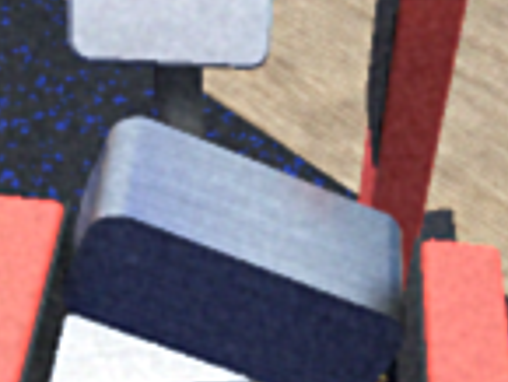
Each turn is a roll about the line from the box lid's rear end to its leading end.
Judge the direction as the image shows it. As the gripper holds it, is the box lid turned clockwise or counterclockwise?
clockwise
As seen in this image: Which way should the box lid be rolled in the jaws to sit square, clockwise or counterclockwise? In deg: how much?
19° counterclockwise
